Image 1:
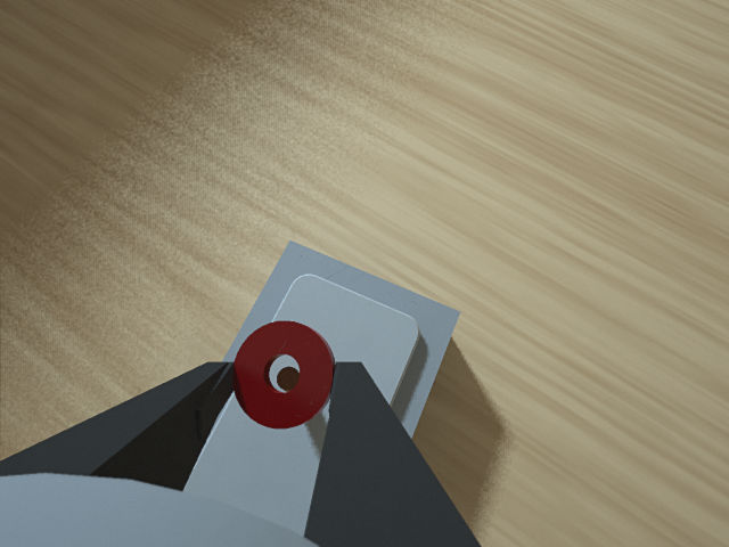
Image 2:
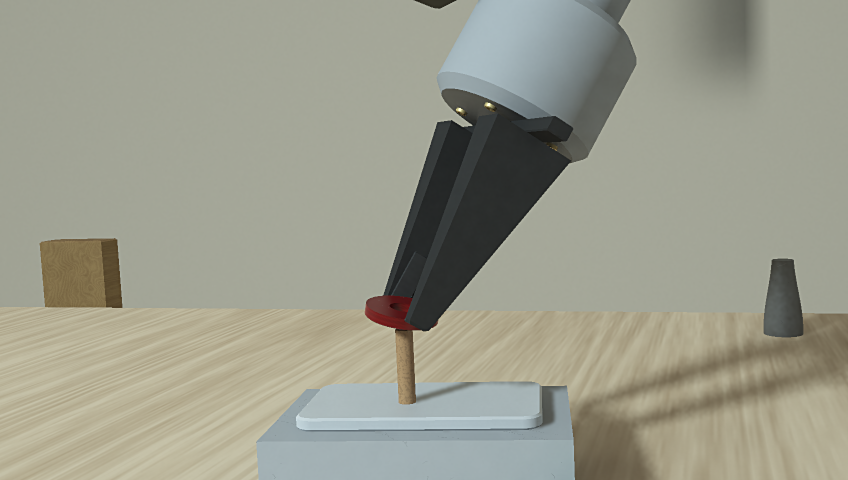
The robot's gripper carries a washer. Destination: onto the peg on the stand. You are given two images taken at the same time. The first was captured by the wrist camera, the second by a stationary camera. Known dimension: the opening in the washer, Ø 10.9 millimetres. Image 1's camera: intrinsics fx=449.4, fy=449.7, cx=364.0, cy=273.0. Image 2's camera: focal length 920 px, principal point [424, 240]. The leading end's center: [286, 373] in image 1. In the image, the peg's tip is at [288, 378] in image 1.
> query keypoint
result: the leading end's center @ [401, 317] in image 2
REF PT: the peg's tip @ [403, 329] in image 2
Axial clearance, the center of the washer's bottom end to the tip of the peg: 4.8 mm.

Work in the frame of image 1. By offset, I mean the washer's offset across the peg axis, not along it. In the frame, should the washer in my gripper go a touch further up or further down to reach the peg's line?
down

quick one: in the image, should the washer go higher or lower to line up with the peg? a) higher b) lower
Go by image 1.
b

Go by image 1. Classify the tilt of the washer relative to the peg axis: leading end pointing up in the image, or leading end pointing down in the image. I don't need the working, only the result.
Up

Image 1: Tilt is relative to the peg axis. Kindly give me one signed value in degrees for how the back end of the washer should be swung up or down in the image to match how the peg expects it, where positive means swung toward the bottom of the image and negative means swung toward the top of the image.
-8°

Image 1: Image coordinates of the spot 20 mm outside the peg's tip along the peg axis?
[276, 367]

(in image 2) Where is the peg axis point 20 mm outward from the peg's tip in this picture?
[401, 280]

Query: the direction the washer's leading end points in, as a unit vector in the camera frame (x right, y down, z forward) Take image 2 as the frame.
[-0.15, 0.96, 0.23]

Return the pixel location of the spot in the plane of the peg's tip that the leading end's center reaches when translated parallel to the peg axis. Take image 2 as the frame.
[401, 329]

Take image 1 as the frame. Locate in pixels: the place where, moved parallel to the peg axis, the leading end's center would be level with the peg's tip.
[289, 375]
